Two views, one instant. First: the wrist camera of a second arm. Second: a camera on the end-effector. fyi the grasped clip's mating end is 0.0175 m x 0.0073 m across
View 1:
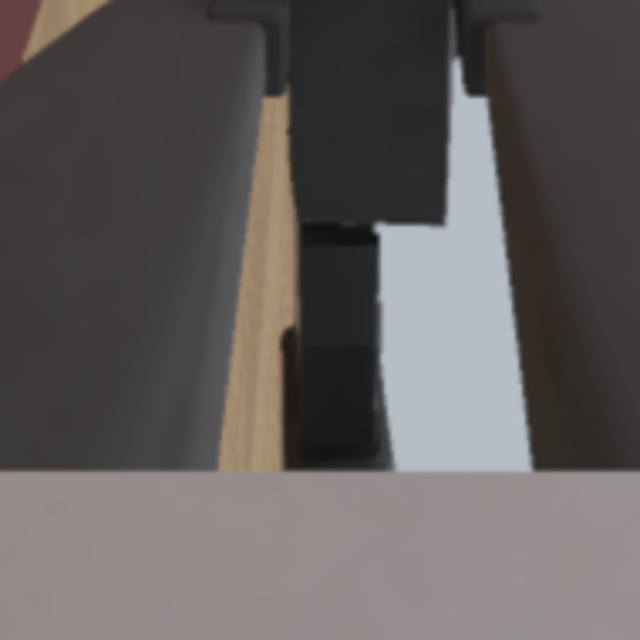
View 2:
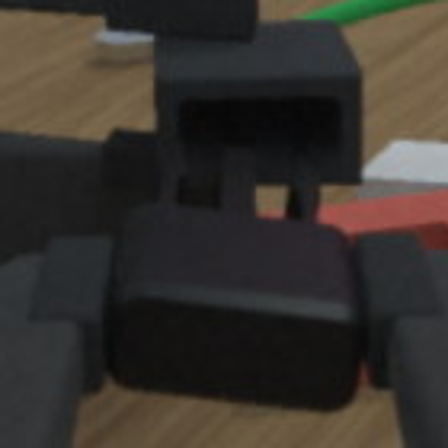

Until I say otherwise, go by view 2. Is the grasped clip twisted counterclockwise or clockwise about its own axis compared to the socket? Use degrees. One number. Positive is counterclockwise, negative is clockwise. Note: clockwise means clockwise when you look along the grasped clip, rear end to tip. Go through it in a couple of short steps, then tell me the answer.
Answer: Across its tip, its midline runs from (162, 167) to (303, 185)
Matched to the socket, that would run from (162, 177) to (304, 175)
So it's rolled about 8° clockwise
Final answer: -8

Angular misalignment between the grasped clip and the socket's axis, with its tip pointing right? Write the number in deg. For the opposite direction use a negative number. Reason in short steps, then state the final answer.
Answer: Tip at (233, 176)
30 mm back along its center line: (234, 284)
If it were straight, that would be at (248, 276)
The difference has a component of 14.7 px left
At about 10.87 px/mm, that's 14.7 / 10.87 = 1.4 mm
Its rear end leans asin(1.4 / 30) = 3° that way, so its tip points right
Final answer: 3

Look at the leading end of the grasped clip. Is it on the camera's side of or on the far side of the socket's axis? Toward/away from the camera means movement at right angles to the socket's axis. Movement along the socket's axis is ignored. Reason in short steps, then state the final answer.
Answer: View 2: tip at (233, 176), socket at (259, 132)
View 1: tip at (335, 191), socket at (380, 144)
Let g be the gap along the axis, d the offset away from view 2's camera, and s the offset to the right in view 2
s ≈ -3.8 mm
In view 2 it looks 4.1 mm out along the axis: 0.28 g + 0.96 d + 0.04 s = 4.1
In view 1 it looks 4.3 mm out along the axis: 0.79 g - 0.14 d - 0.59 s = 4.3
Solving: g = 3.2 mm, d = 3.5 mm
Final answer: Far side

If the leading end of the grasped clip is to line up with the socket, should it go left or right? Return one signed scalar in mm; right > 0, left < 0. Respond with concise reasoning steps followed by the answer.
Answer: Tip at (233, 176), socket at (259, 132)
Gap along the axis ≈ 3.2 mm
Pushed straight in, it lands at (232, 168)
Its miss has a component of 33.4 px left
Scale that way ≈ 8.89 px/mm
Offset = 33.4 / 8.89 = 3.8 mm
Final answer: 3.8

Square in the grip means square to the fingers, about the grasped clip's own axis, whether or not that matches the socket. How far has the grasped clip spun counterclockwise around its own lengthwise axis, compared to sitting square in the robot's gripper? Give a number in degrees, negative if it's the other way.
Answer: -8

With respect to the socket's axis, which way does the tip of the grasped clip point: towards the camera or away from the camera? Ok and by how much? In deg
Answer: Towards, 1°

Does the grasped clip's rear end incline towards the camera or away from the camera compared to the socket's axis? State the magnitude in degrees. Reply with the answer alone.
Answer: Away, 1°
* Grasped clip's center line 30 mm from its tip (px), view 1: (332, 433)
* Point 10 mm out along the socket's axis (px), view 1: (381, 227)
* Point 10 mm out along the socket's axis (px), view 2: (265, 159)
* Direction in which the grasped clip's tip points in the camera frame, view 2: [0.00, -0.33, 0.94]
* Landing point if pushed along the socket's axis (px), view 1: (335, 164)

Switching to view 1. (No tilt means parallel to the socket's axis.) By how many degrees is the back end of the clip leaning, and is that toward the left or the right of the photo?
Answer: 2°, toward the left.

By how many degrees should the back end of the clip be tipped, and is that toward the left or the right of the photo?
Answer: 2°, toward the right.

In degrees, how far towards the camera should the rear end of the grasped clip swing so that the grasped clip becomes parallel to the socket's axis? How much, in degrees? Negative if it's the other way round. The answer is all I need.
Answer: -2

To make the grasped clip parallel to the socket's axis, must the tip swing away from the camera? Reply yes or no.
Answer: No
